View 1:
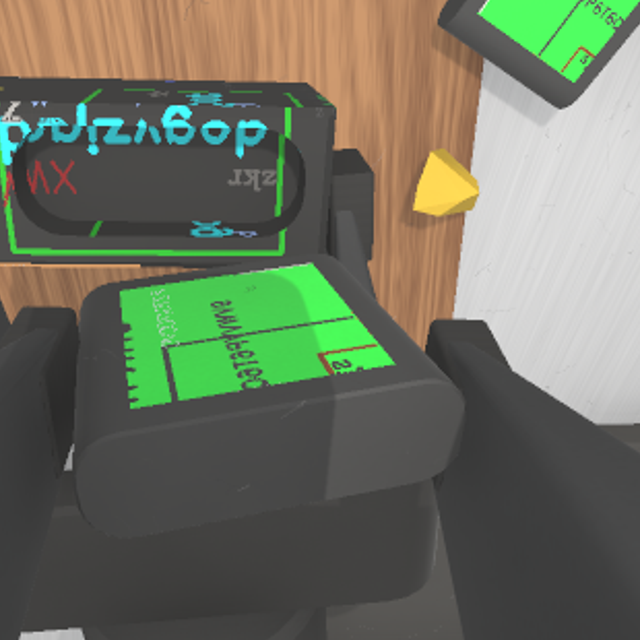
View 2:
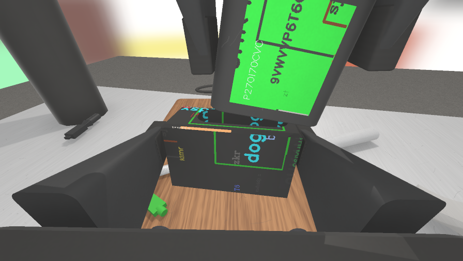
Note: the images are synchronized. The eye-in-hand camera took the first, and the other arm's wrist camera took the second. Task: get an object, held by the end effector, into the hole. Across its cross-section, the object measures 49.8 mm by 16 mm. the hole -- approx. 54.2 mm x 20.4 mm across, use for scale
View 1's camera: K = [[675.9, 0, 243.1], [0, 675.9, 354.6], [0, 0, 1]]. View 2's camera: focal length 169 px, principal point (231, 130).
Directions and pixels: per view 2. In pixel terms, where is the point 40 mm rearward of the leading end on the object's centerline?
(293, 9)
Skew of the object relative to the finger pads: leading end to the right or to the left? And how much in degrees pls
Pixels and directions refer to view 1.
Left, 12°
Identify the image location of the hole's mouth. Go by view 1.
(160, 183)
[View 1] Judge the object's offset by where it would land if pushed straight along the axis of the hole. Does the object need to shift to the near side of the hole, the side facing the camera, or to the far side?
near
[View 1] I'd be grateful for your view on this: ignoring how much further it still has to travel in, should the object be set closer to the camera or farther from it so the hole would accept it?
closer
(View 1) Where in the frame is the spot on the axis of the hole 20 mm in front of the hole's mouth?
(152, 213)
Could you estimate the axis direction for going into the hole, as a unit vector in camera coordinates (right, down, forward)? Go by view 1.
[-0.04, -0.46, 0.89]
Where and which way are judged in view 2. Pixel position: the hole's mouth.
(241, 117)
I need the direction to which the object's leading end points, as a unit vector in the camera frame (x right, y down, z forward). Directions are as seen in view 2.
[-0.18, 0.86, 0.48]
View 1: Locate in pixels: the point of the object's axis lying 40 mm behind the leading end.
(265, 426)
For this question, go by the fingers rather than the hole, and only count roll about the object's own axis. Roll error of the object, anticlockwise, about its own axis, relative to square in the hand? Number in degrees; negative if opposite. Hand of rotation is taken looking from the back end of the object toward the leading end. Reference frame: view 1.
6
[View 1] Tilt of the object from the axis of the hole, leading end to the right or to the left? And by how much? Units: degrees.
Left, 9°
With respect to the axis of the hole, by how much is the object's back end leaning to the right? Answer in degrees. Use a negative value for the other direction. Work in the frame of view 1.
9
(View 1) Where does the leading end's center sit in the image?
(217, 307)
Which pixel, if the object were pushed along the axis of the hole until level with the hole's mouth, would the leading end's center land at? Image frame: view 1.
(217, 283)
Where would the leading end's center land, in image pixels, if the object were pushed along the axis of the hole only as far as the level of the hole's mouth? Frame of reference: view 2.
(260, 134)
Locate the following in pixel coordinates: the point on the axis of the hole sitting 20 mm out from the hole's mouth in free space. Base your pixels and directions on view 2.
(243, 84)
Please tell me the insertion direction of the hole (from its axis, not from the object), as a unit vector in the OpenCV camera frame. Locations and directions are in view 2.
[-0.03, 0.88, 0.47]
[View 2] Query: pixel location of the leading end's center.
(263, 112)
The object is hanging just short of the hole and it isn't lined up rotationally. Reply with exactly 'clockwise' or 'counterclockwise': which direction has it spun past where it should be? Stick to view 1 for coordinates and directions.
counterclockwise
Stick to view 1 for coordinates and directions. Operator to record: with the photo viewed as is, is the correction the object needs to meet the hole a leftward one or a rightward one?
Leftward
